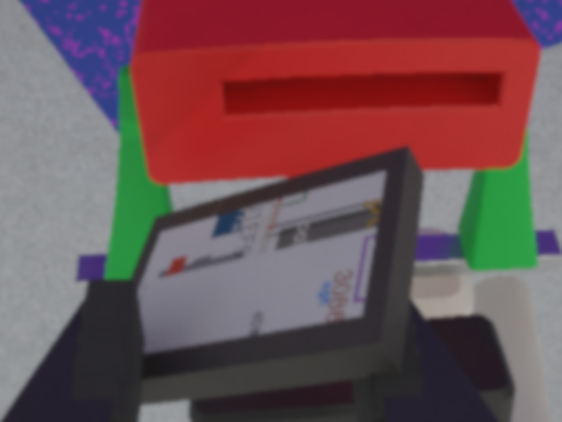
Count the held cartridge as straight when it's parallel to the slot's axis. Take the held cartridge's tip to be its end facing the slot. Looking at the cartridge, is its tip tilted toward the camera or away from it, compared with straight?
toward
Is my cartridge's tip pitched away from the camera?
No.
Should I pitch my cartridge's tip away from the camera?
Yes.
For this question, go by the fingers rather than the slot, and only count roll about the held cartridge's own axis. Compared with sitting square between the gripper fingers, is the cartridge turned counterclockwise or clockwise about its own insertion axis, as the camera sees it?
Counterclockwise
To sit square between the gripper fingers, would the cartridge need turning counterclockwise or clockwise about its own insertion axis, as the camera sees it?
Clockwise
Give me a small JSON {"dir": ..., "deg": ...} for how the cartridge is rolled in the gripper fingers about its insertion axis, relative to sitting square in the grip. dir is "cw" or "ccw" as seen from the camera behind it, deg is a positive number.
{"dir": "ccw", "deg": 31}
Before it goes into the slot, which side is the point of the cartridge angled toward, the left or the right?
It's angled toward the right.
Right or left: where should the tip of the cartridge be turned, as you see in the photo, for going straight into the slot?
left
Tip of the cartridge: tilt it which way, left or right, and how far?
15° to the left
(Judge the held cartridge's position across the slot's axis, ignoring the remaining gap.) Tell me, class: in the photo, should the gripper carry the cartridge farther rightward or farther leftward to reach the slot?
It should carry it farther rightward.
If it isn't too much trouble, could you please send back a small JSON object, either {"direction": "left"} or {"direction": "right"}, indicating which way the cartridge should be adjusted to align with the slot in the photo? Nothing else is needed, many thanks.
{"direction": "right"}
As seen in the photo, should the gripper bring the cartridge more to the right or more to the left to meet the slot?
It should bring it more to the right.
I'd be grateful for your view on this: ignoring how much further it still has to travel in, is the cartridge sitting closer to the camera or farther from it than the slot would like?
farther
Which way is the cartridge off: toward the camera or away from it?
Away from the camera, 6 mm.
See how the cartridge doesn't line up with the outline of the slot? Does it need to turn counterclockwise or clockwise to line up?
clockwise
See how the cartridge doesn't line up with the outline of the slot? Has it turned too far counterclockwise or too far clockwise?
counterclockwise
